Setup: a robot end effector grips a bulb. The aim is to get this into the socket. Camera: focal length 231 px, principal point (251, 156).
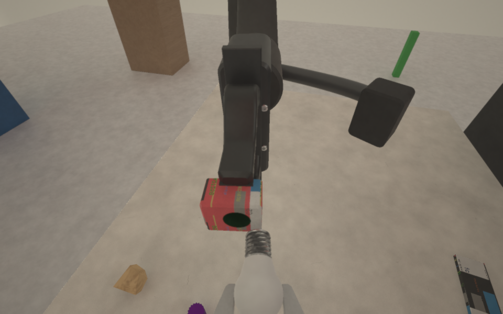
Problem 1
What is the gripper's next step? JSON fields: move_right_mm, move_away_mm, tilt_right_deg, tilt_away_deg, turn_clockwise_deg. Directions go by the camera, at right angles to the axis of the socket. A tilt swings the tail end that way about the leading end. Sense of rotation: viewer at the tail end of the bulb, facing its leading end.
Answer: {"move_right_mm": -10.5, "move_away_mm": -4.0, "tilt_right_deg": -3, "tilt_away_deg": 2, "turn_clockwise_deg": 0}
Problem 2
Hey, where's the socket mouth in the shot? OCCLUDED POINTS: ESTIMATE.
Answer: (236, 220)
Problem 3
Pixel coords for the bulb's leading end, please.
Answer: (257, 235)
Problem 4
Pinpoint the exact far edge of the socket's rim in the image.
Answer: (236, 227)
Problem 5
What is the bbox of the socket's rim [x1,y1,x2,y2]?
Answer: [222, 212, 250, 227]
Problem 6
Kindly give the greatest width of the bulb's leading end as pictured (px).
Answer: 24 px
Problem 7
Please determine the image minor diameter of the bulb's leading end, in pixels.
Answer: 13 px
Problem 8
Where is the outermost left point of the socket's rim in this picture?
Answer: (222, 219)
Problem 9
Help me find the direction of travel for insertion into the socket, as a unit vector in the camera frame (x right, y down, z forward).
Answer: [0.06, -0.69, 0.73]
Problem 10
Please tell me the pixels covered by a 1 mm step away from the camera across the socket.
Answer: 1.1
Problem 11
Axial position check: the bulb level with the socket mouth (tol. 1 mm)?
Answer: No
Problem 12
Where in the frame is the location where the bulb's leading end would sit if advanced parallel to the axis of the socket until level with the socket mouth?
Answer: (258, 226)
